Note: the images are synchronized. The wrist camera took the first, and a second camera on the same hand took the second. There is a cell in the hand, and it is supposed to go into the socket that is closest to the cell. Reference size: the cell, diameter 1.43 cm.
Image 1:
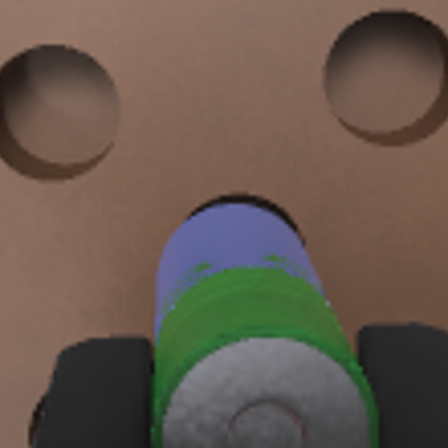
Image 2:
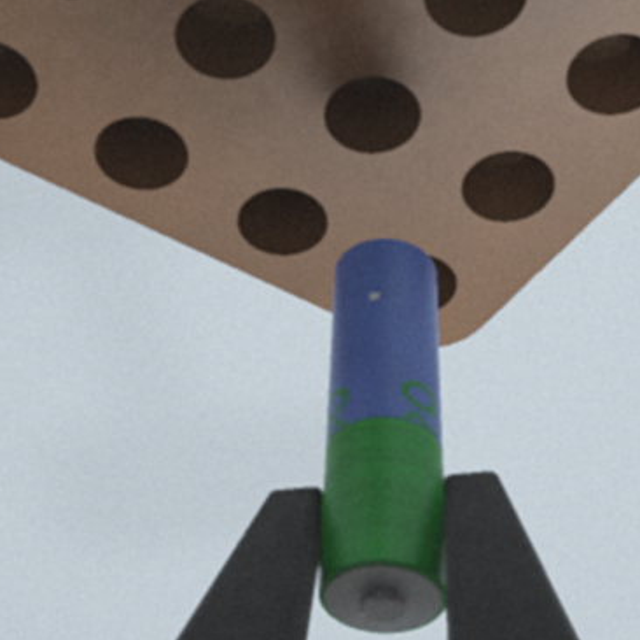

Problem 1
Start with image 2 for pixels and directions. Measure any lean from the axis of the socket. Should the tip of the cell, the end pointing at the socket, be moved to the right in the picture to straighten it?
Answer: No
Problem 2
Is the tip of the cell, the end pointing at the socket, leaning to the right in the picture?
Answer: Yes
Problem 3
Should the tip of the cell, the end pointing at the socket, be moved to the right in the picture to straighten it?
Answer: No
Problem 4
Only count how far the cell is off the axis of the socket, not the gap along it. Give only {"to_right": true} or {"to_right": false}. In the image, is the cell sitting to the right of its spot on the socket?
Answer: {"to_right": true}
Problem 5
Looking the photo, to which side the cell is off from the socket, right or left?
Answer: Right
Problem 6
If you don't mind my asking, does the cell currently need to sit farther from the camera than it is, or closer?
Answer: closer
